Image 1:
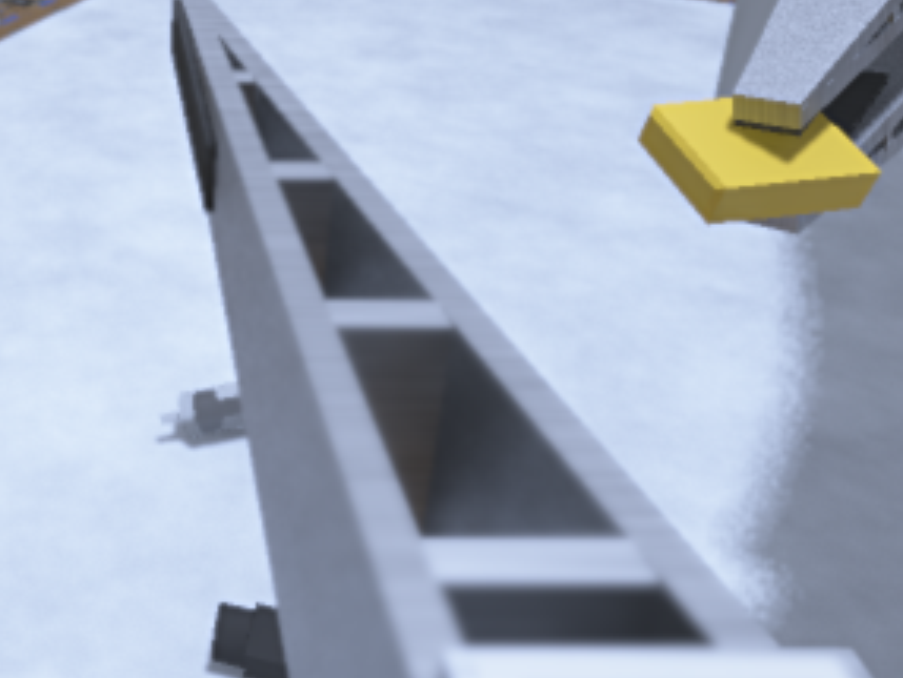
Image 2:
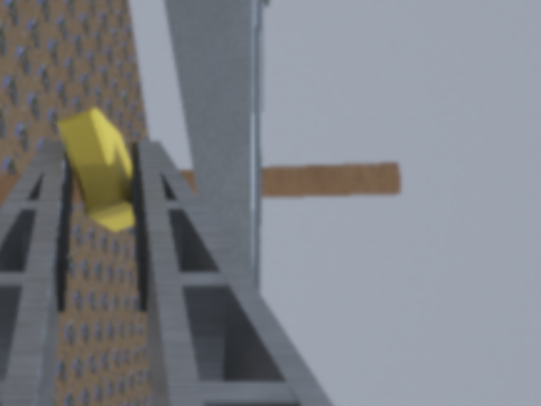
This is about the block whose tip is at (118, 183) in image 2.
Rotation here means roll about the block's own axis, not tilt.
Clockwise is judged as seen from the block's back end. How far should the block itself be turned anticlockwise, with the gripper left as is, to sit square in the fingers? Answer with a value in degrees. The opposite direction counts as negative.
-18
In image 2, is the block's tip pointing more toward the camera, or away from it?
away
